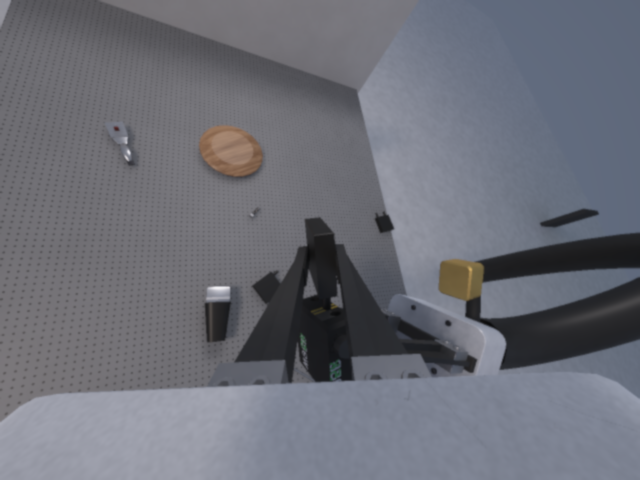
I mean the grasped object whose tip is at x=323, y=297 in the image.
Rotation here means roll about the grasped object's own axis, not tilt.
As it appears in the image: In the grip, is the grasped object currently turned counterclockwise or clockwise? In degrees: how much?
11 deg counterclockwise
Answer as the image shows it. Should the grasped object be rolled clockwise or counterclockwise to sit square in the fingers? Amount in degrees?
11 deg clockwise
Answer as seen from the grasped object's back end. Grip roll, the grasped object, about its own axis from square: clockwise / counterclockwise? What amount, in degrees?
11 deg counterclockwise
